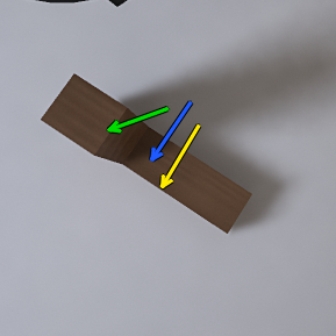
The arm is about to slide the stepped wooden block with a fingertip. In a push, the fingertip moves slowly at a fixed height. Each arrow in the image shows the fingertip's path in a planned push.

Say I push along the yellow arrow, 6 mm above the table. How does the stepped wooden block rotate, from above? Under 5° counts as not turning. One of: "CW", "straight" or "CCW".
CW
